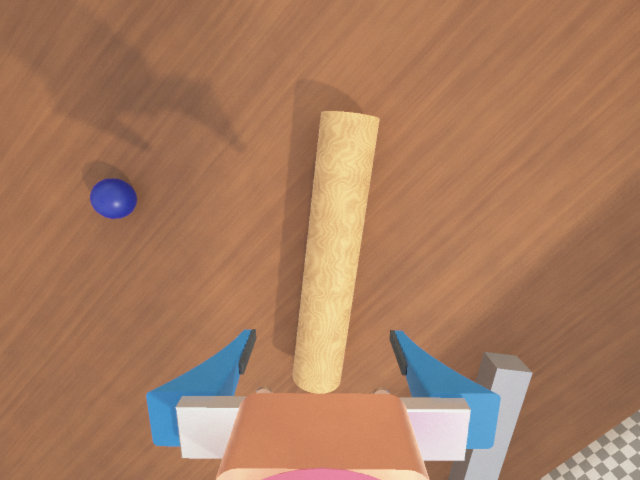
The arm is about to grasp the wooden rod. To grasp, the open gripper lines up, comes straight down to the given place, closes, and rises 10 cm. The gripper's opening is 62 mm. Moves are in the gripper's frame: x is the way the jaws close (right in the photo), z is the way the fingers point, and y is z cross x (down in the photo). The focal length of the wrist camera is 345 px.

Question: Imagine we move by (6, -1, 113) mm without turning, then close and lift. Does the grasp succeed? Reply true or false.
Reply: true

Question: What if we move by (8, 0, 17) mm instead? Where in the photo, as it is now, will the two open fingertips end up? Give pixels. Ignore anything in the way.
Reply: (278, 316) and (399, 317)

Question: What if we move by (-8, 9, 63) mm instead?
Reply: (263, 296) and (359, 297)

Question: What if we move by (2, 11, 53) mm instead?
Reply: (276, 306) and (376, 306)

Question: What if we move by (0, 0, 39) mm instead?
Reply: (269, 299) and (377, 299)

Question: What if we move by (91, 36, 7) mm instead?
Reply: (440, 390) and (562, 391)

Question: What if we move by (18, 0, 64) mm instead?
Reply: (303, 283) and (399, 283)

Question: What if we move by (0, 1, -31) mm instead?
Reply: (241, 377) and (404, 378)

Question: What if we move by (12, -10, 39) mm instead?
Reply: (288, 283) and (398, 283)
